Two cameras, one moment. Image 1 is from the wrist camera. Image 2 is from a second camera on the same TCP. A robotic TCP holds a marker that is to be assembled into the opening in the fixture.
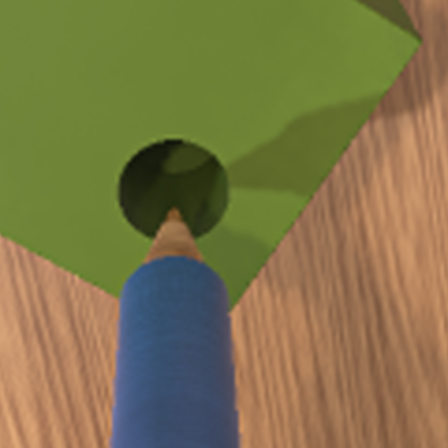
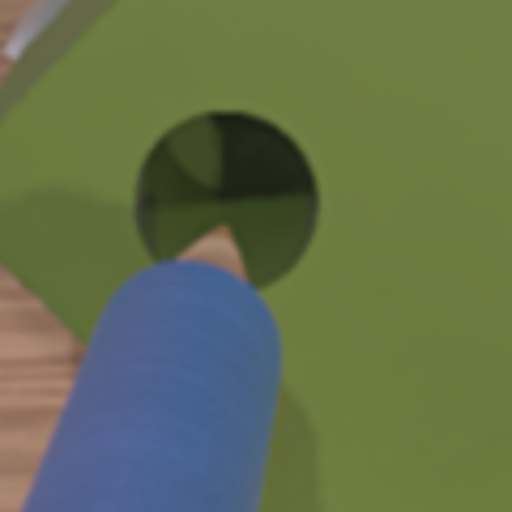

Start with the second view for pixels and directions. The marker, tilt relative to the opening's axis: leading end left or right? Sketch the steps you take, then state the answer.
Leading end at (222, 234)
50 mm back along its center line: (165, 431)
If it were straight, that would be at (185, 434)
The difference has a component of 20.4 px left
At about 11.41 px/mm, that's 20.4 / 11.41 = 1.8 mm
Its back end leans asin(1.8 / 50) = 2° that way, so its leading end points right
=> right

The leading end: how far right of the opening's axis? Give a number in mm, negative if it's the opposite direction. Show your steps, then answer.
Leading end at (222, 234), opening at (226, 203)
Gap along the axis ≈ 10.4 mm
Pushed straight in, it lands at (228, 203)
Its miss has a component of 1.7 px right
Scale that way ≈ 8.49 px/mm
Offset = 1.7 / 8.49 = 0.2 mm
=> 0.2
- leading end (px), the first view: (173, 213)
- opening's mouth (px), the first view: (173, 192)
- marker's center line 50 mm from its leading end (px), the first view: (174, 357)
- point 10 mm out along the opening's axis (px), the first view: (173, 213)
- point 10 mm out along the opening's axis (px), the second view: (220, 232)
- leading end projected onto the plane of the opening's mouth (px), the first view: (173, 191)

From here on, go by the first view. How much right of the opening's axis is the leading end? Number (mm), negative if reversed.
0.0
